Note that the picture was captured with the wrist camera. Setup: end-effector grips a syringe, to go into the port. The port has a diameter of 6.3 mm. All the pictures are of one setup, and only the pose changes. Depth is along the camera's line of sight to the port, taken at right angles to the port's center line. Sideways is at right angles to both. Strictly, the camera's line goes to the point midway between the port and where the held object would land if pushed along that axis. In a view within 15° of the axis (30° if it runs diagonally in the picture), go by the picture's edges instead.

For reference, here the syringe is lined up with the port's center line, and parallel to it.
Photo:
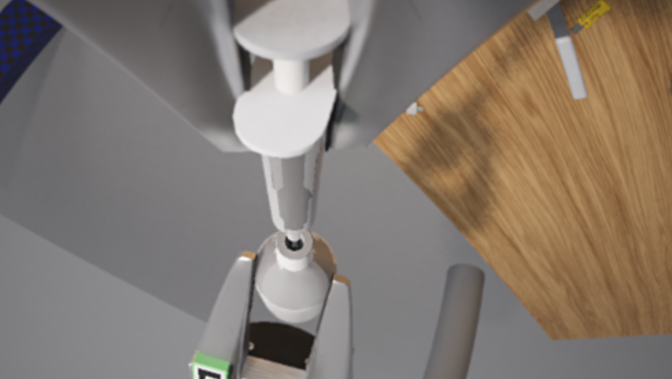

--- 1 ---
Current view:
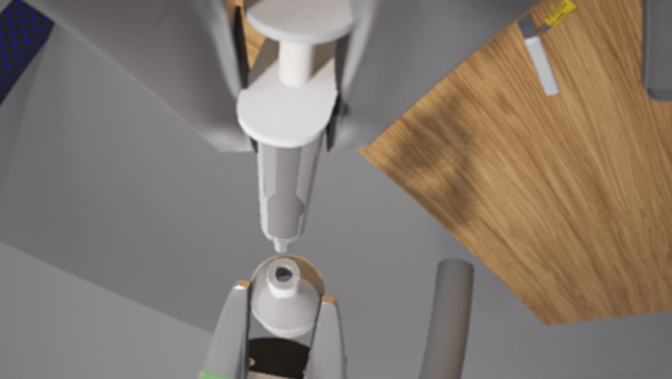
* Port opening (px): (283,273)
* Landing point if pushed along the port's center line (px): (284,265)

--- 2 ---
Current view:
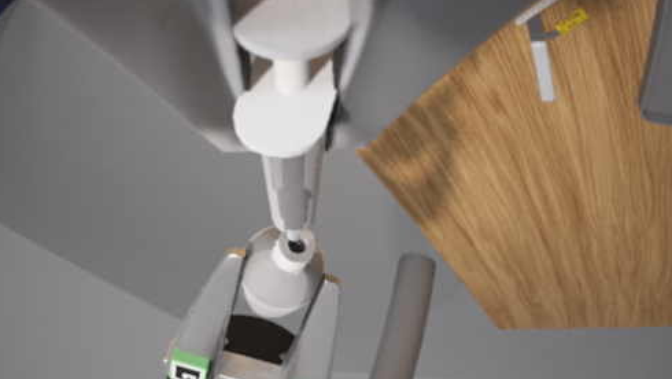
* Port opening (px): (297,243)
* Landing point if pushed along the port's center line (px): (292,237)

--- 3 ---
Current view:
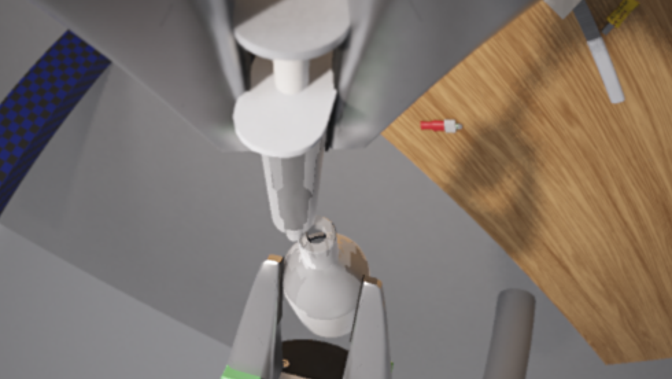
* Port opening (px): (316,234)
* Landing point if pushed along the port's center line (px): (294,234)

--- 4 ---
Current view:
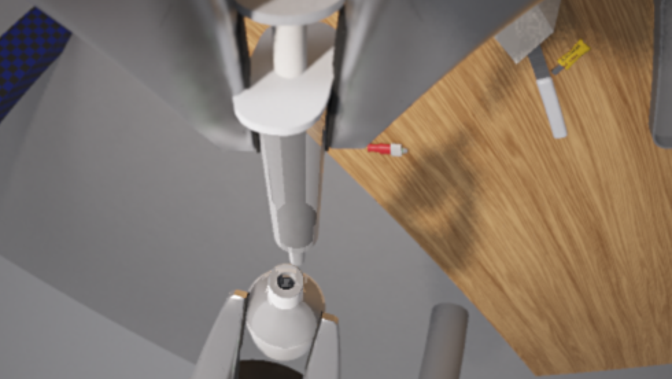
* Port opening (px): (286,280)
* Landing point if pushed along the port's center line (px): (295,275)

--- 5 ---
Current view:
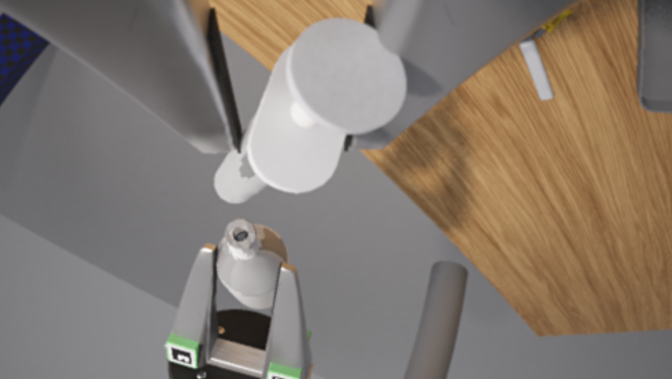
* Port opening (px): (240,233)
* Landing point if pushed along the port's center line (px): (240,229)

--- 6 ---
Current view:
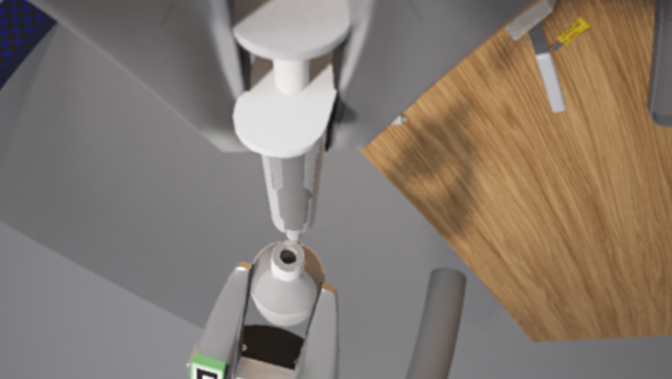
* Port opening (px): (288,255)
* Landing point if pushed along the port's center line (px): (292,255)

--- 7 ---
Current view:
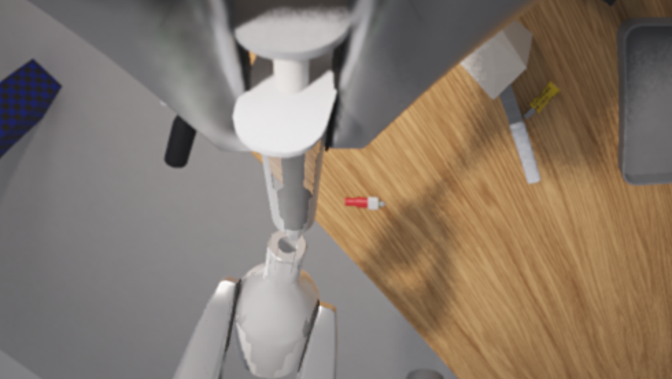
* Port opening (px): (287,244)
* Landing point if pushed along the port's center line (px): (292,244)
